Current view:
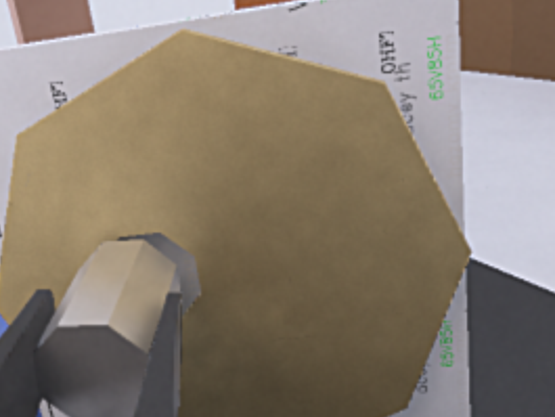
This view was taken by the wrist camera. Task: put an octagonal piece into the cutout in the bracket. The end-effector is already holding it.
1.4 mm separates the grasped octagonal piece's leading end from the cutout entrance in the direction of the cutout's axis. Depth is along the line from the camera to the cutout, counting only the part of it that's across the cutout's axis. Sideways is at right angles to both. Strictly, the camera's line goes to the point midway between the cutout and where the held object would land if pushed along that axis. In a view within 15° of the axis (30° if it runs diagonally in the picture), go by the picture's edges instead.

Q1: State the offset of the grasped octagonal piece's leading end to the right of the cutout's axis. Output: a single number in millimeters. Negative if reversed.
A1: -3.9
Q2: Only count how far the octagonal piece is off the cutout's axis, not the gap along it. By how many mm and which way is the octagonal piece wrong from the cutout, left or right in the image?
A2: 3.9 mm left
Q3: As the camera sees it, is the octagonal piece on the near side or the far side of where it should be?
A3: the far side
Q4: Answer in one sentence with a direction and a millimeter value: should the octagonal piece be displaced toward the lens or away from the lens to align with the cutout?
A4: It should be displaced 2.4 mm toward the lens.
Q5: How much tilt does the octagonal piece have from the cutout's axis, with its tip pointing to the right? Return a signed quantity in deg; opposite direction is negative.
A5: 0
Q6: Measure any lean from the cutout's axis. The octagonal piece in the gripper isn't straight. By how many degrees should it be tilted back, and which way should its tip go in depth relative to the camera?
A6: 4°, tip away from the camera
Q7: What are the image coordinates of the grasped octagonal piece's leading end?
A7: [130, 285]
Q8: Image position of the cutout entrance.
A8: [148, 281]
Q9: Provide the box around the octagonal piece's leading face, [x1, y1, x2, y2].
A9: [80, 240, 181, 328]
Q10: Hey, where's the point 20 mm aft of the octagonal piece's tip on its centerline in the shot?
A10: [114, 325]
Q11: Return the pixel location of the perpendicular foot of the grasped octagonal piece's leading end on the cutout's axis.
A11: [148, 283]
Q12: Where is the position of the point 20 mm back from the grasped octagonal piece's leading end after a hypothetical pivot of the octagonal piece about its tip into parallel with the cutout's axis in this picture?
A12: [116, 320]
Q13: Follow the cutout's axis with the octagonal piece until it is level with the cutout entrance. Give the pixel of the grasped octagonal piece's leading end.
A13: [131, 283]
